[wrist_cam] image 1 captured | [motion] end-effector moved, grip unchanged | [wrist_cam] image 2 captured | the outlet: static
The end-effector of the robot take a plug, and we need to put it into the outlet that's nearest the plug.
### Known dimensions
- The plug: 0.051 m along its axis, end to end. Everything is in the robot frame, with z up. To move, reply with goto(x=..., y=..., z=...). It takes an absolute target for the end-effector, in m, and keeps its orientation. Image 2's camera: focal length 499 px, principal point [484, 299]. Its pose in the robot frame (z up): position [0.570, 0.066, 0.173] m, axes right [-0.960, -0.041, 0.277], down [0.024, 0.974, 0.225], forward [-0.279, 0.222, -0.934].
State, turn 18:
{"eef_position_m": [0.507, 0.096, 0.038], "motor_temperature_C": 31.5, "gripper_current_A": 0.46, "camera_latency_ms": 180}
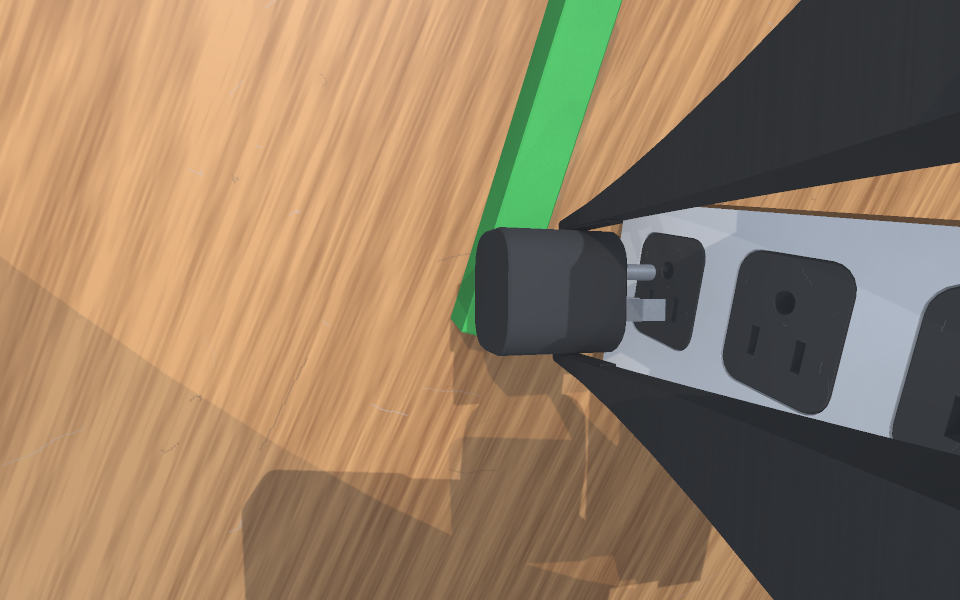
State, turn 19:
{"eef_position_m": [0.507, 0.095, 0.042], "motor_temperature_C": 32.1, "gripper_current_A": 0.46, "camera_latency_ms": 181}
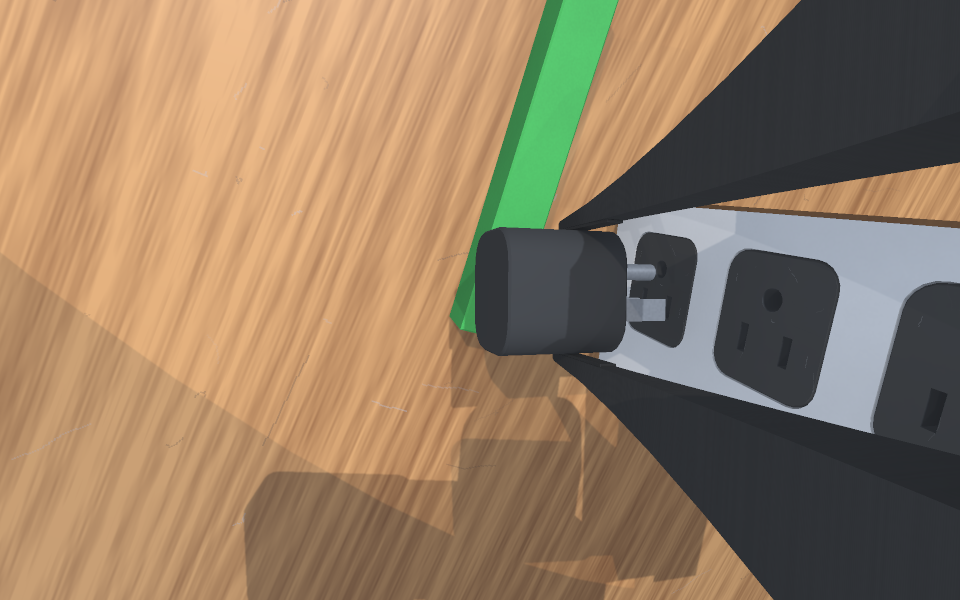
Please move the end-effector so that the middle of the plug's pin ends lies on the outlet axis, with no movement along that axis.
goto(x=0.507, y=0.095, z=0.035)
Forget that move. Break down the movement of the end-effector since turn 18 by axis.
[0.000, -0.001, 0.004]
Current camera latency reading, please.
181 ms
